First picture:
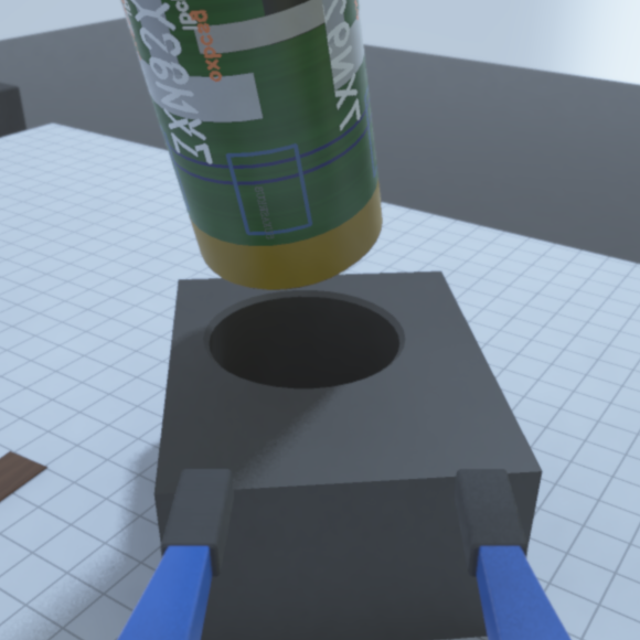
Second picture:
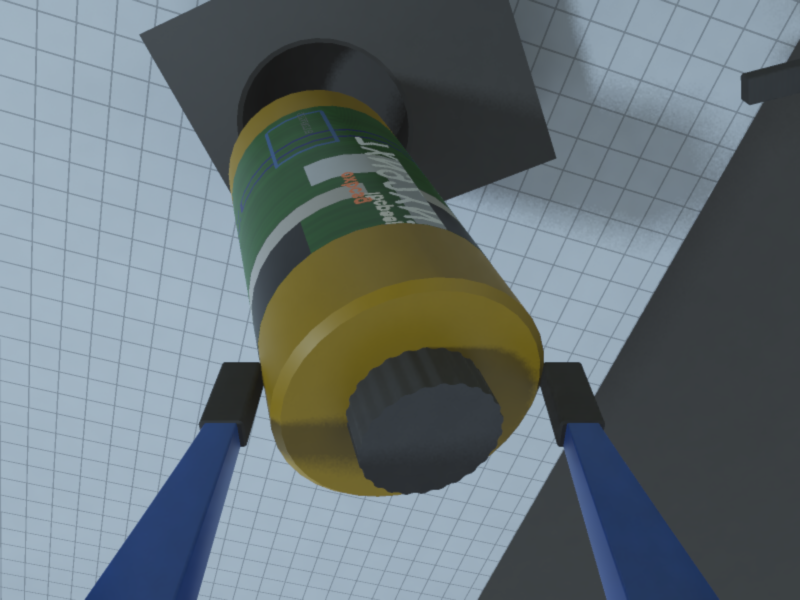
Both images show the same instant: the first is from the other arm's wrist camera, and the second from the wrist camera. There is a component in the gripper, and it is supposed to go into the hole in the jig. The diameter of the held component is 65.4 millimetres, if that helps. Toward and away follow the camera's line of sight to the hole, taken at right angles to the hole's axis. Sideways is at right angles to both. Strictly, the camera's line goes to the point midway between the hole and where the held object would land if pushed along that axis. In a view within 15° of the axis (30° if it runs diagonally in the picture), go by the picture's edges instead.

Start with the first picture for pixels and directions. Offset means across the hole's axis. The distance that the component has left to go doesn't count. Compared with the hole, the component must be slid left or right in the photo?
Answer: Right
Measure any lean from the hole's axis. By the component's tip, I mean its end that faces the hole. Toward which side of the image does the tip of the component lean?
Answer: Right
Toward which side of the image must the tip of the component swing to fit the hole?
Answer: Left
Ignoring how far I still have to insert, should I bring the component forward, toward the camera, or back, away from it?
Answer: I should bring it forward.
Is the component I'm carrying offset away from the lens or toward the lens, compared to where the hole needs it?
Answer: It's offset away from the lens.
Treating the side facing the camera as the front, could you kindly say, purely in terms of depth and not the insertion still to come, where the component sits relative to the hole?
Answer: Behind it
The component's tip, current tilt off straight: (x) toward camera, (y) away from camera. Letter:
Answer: y
